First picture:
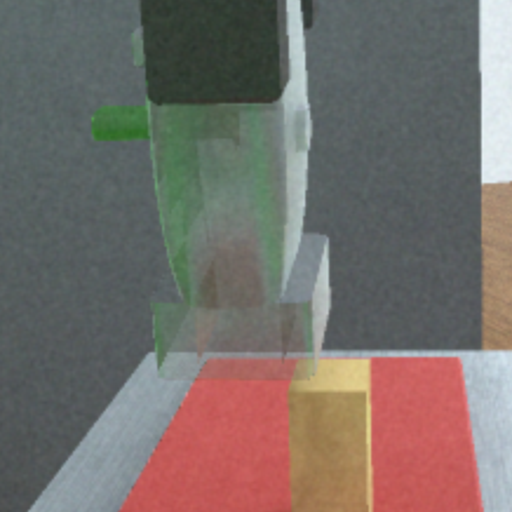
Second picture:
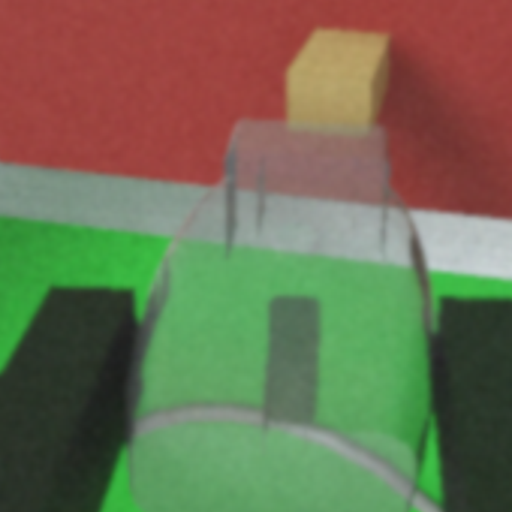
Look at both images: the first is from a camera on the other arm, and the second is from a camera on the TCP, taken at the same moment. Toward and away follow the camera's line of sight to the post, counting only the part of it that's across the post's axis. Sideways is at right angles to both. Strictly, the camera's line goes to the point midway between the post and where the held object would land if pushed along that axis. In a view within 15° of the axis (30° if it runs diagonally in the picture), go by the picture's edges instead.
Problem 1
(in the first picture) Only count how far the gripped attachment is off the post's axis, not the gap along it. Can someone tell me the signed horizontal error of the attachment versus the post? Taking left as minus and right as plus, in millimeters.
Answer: -9.4 mm

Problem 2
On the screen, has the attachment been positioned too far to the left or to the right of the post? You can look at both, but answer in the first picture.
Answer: It has been positioned too far to the left.

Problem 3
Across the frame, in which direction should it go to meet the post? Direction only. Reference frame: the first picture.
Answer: right

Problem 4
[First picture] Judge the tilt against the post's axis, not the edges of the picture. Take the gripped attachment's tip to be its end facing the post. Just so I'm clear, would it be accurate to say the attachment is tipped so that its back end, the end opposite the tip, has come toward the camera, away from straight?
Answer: Yes

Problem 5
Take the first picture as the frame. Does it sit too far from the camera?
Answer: Yes.

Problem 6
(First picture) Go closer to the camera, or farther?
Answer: Closer.
